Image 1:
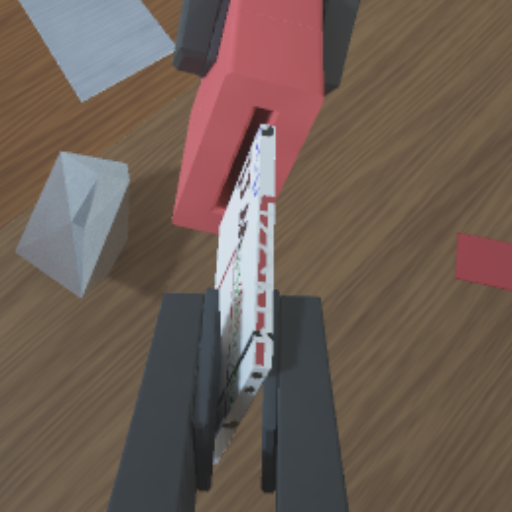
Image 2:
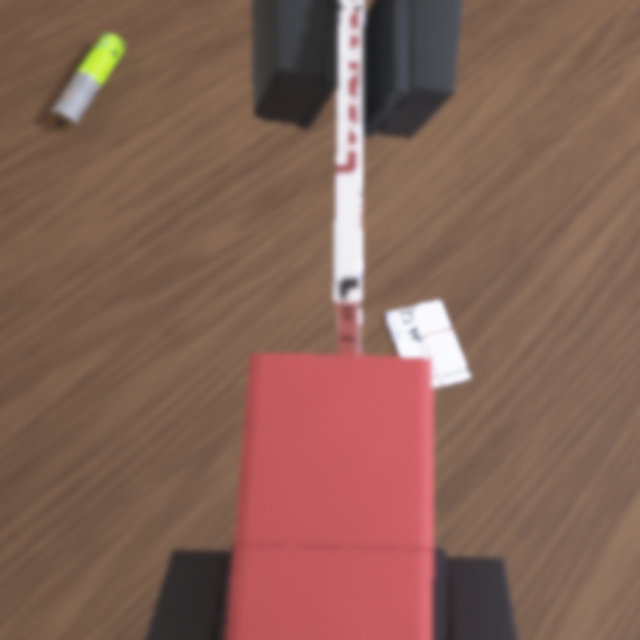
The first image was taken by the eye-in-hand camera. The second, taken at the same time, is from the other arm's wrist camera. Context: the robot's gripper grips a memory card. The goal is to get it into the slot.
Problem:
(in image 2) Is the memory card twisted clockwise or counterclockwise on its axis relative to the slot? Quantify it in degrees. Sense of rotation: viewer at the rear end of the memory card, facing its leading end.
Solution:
counterclockwise, 1°

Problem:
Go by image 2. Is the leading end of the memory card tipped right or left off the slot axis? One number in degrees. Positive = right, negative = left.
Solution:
+1

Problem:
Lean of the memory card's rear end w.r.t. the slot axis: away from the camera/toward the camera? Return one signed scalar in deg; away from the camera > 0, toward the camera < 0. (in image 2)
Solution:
0

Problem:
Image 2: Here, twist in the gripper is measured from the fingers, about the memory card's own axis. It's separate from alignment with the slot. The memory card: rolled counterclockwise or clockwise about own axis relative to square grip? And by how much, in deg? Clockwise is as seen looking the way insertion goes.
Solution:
clockwise, 15°

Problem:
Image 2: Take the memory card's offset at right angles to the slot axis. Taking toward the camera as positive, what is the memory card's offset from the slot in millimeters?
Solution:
3.4 mm

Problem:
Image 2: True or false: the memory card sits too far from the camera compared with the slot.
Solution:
False

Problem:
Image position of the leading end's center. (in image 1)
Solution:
(246, 177)

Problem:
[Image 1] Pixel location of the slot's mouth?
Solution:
(242, 164)

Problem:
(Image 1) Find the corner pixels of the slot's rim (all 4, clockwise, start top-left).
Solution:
(256, 109), (273, 114), (230, 213), (214, 210)

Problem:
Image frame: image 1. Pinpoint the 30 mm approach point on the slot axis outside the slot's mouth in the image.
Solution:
(224, 367)

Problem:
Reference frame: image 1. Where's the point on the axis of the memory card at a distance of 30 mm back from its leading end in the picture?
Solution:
(234, 400)

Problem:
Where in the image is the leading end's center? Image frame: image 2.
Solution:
(348, 335)

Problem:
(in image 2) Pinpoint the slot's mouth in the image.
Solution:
(347, 396)

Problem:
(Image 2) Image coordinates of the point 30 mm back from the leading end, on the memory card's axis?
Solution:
(352, 53)

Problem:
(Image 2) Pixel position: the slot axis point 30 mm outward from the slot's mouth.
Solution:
(358, 108)

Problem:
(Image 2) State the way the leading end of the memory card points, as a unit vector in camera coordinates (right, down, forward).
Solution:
[0.00, 0.88, -0.47]

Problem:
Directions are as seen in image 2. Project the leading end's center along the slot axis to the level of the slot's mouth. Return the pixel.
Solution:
(346, 389)

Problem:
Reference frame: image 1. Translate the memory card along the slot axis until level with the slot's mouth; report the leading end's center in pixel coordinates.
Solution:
(248, 150)

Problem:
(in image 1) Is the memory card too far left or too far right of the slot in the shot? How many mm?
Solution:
Right, 0.7 mm

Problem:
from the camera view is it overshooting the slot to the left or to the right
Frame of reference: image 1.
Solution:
to the right
